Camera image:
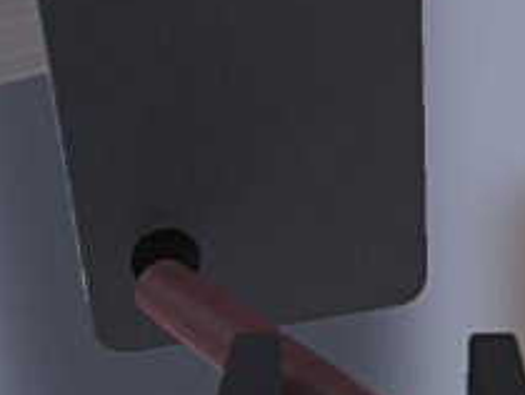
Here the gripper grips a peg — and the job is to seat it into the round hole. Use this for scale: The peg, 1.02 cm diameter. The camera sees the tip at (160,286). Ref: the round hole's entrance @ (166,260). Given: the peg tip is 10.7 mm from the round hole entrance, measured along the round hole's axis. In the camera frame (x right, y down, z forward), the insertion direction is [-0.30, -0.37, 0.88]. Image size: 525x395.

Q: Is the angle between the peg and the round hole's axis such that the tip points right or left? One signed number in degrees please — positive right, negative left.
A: -21
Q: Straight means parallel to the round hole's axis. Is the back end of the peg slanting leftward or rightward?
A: It slants rightward.
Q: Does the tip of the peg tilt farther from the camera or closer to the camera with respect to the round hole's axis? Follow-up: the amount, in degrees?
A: Closer, 4°
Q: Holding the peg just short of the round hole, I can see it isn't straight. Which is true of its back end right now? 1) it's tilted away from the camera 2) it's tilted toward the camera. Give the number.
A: 1
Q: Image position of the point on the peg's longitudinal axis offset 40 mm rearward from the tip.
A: (294,381)
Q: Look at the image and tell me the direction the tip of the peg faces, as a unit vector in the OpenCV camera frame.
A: [-0.63, -0.31, 0.71]
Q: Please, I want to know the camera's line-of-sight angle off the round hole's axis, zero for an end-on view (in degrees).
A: 24°
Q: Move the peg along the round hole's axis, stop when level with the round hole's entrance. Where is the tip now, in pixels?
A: (153,262)
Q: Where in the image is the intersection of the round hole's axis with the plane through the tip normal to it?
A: (173,284)
